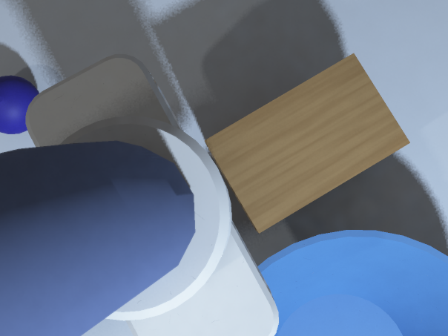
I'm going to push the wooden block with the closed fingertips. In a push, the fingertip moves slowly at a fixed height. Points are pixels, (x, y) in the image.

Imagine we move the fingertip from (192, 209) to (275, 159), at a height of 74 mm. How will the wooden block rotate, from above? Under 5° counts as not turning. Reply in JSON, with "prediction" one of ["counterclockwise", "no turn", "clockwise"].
{"prediction": "no turn"}
